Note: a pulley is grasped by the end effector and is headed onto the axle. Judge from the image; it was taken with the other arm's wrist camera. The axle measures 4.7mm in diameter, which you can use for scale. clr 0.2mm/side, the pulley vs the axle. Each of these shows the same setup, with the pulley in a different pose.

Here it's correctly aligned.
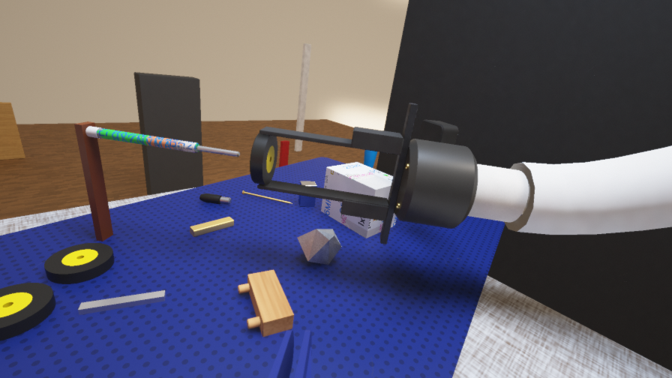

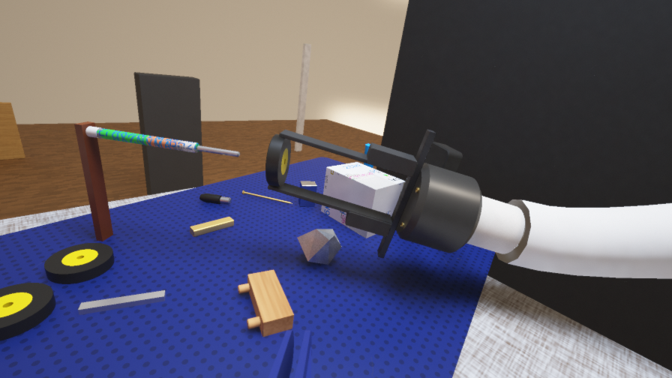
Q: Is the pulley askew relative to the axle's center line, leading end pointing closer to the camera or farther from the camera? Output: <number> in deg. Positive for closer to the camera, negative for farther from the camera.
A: 0
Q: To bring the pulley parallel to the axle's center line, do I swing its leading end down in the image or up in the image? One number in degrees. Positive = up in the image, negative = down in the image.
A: 0
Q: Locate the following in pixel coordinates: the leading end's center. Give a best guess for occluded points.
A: (272, 159)

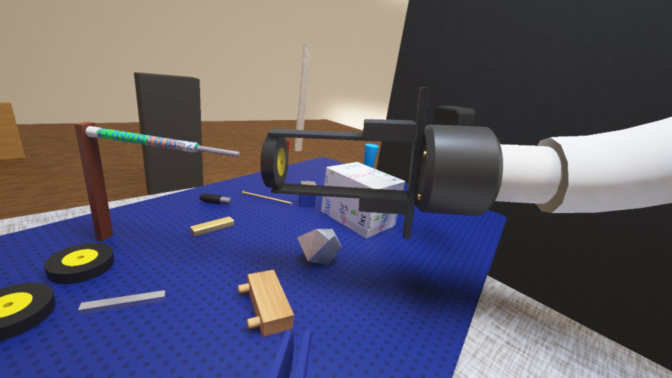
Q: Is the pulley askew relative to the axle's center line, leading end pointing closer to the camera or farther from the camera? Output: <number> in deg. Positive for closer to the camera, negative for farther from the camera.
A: -3
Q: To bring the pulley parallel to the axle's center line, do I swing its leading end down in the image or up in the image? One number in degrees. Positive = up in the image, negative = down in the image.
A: 6
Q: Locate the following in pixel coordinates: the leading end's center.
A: (269, 161)

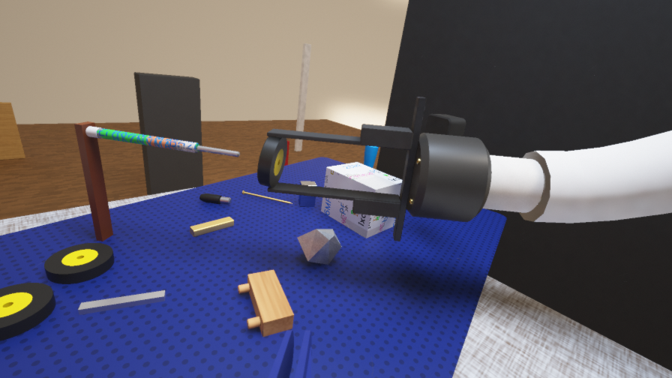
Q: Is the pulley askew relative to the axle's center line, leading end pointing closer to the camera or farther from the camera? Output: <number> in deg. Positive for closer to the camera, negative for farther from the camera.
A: -1
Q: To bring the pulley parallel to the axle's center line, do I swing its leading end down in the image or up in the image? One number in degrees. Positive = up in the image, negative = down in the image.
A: -5
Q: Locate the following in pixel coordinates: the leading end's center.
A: (267, 159)

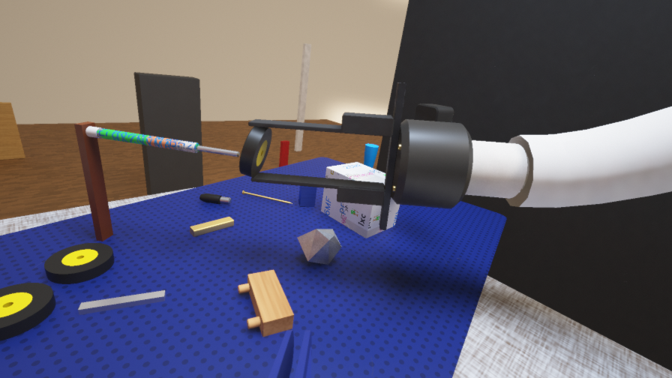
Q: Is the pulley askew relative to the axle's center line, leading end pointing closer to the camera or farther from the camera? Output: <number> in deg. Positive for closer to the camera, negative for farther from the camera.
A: 3
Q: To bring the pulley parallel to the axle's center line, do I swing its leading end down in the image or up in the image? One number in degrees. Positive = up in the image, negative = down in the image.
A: -11
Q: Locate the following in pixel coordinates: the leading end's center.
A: (250, 149)

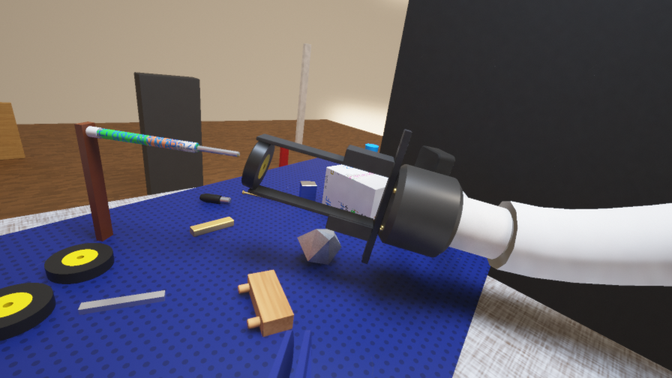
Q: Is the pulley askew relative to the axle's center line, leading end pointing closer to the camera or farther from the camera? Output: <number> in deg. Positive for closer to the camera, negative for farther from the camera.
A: 4
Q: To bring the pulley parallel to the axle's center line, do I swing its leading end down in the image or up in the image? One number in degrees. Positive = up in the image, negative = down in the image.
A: -14
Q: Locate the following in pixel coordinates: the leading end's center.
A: (253, 161)

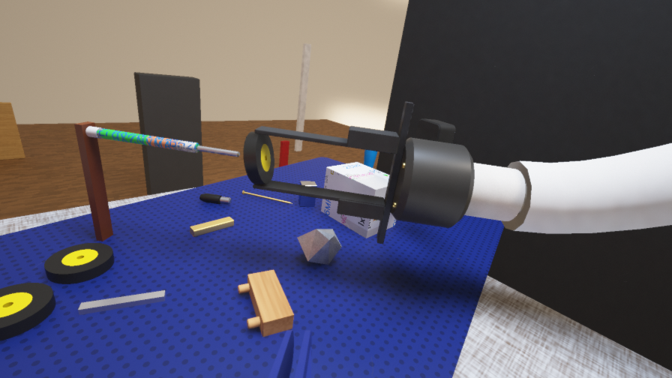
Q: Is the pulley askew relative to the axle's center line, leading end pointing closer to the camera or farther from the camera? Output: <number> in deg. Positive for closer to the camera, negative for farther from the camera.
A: -4
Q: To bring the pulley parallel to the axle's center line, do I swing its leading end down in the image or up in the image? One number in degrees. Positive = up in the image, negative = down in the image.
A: 11
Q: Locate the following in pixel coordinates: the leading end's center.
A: (254, 158)

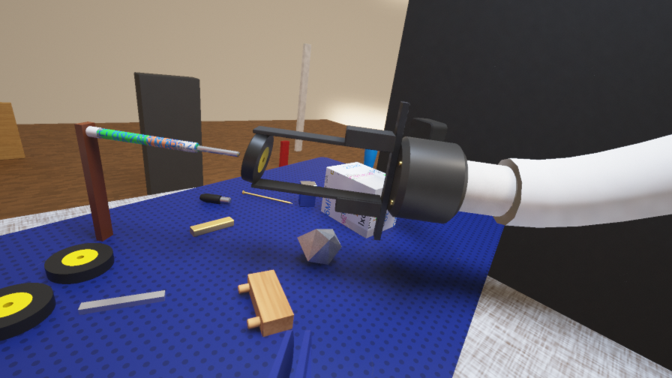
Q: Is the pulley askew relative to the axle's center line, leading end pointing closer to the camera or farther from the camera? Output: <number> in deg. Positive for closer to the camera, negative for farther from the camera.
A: 3
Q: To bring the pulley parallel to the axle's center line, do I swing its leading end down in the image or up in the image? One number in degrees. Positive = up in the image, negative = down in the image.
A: -12
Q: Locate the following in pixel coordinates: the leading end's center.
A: (252, 155)
